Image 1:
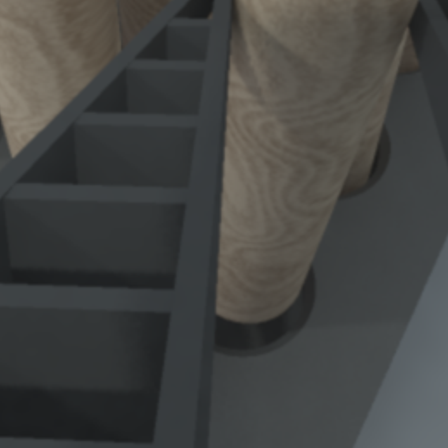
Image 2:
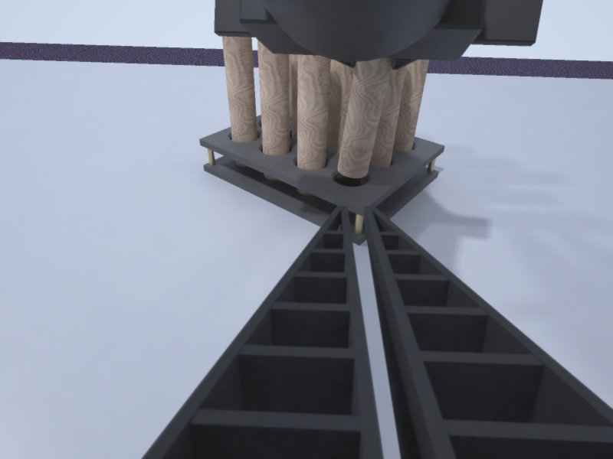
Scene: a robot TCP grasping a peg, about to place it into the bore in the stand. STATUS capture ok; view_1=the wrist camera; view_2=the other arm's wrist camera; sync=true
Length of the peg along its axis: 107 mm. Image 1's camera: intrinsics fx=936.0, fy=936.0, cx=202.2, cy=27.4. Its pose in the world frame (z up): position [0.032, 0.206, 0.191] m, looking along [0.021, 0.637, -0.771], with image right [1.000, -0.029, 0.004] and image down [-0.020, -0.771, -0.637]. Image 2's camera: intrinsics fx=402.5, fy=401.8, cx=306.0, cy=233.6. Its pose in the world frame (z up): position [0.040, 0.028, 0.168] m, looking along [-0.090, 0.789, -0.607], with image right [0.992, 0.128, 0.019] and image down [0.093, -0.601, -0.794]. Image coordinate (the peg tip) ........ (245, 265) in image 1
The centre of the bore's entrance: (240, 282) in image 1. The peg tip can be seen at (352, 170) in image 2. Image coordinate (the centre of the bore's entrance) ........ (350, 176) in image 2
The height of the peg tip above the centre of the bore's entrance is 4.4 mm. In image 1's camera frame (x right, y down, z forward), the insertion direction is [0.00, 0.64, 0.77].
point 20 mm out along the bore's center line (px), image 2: (353, 150)
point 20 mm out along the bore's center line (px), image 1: (245, 231)
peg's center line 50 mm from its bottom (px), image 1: (290, 108)

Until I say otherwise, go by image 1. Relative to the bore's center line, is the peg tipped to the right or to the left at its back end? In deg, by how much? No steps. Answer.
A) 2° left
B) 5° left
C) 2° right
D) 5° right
D

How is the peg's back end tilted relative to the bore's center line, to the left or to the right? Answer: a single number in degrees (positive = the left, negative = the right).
-5
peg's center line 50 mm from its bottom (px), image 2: (366, 99)
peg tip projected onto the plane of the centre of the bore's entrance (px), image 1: (244, 276)

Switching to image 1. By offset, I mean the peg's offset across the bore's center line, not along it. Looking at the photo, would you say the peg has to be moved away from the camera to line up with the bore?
No

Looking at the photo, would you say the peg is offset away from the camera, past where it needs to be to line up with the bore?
Yes
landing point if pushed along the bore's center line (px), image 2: (351, 176)

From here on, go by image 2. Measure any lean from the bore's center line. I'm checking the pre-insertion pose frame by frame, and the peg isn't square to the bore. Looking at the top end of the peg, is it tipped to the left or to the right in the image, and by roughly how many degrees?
To the right, about 5°

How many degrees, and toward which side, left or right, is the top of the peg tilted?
5 degrees, right
